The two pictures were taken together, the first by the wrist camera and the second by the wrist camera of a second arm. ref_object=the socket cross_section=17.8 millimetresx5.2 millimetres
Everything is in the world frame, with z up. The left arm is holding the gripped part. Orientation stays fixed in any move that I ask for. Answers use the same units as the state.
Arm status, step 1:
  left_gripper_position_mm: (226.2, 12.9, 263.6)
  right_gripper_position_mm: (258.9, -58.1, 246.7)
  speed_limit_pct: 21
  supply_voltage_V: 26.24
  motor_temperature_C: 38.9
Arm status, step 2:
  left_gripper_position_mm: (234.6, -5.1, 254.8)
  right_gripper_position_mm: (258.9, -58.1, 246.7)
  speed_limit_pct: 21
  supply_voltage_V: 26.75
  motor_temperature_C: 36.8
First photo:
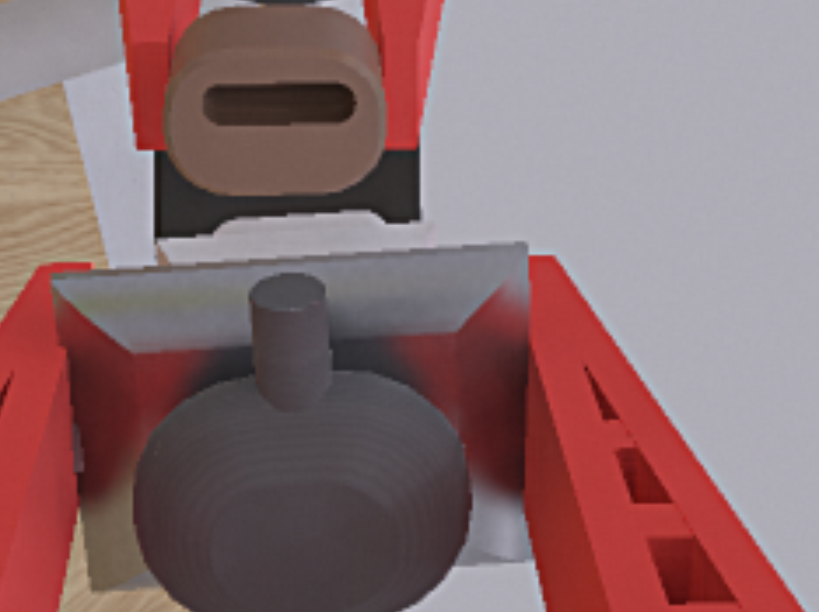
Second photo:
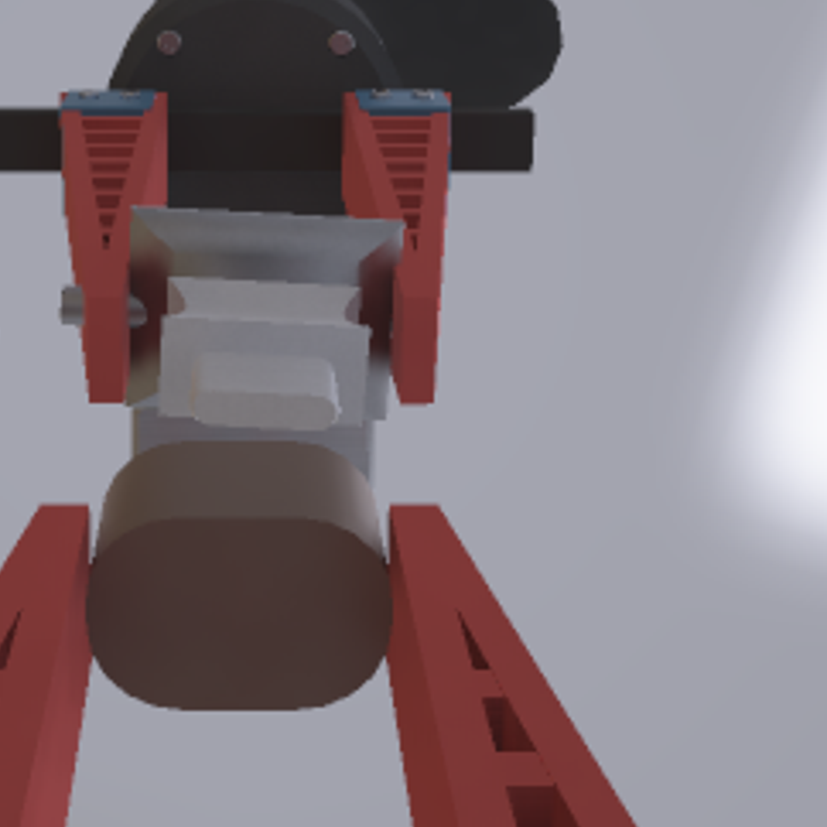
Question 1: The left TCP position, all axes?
(234.6, -5.1, 254.8)
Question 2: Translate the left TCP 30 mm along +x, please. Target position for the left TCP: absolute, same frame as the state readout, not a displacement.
(264.6, -5.1, 254.8)
